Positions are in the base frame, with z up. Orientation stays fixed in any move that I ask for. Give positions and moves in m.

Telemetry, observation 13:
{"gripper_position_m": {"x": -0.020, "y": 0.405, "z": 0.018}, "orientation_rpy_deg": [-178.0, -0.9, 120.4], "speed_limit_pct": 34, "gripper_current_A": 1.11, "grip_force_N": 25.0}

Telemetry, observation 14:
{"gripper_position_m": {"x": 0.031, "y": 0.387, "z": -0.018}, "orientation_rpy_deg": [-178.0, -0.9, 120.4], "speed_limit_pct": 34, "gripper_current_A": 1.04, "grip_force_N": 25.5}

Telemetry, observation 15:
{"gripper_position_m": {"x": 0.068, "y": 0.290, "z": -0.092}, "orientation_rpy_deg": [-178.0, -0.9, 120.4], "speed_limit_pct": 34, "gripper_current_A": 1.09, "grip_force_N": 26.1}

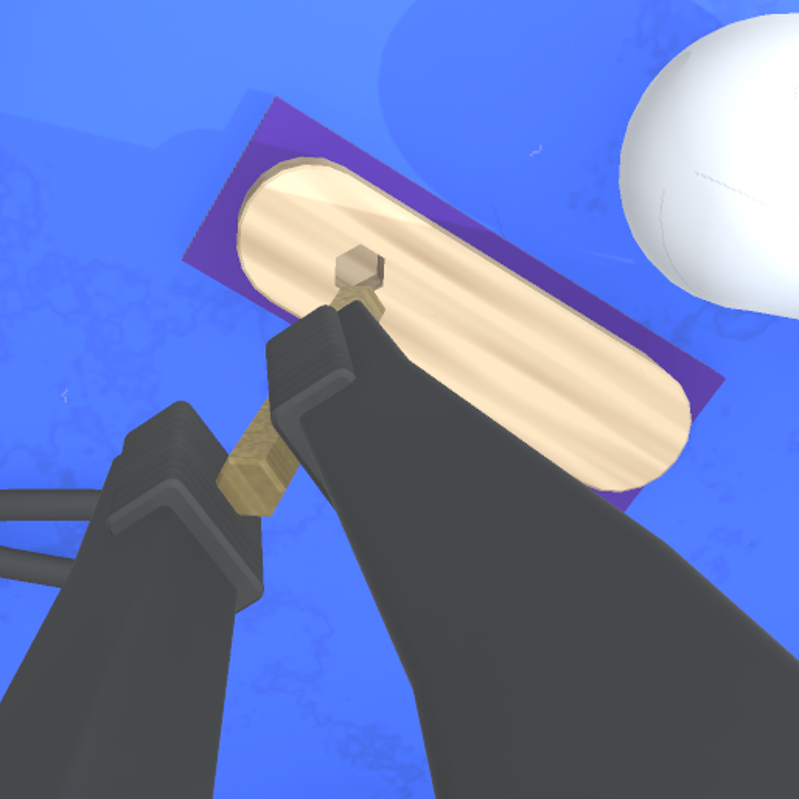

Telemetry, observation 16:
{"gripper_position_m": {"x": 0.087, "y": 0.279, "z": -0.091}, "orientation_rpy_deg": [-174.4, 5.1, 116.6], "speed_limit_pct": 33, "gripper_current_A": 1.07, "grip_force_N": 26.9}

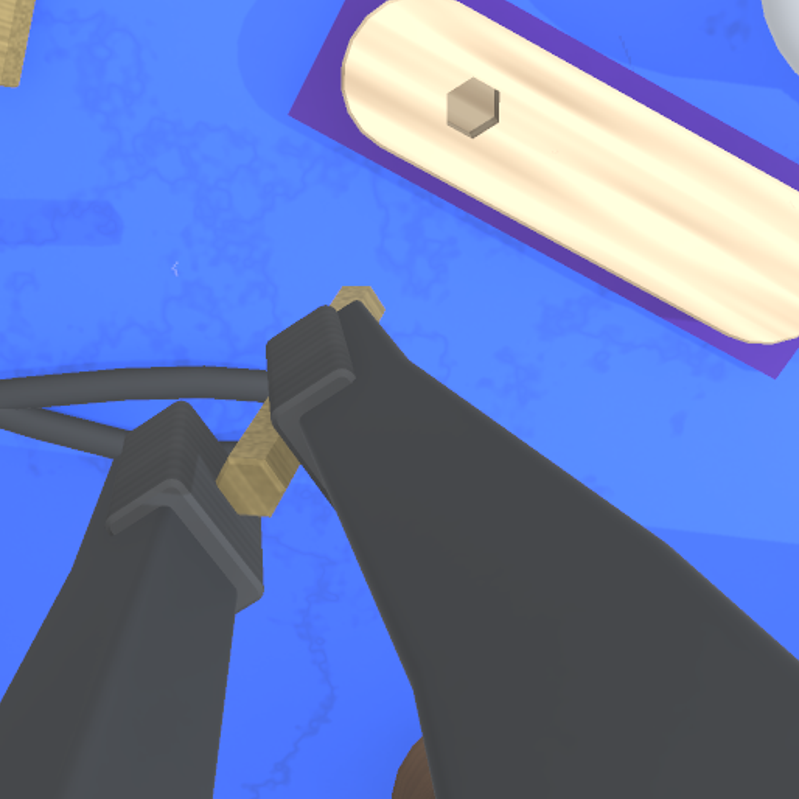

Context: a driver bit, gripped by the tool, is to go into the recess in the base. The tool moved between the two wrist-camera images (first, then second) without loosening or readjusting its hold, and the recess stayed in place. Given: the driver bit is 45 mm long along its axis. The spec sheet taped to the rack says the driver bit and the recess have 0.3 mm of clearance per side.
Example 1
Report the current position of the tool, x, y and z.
{"x": 0.087, "y": 0.279, "z": -0.091}
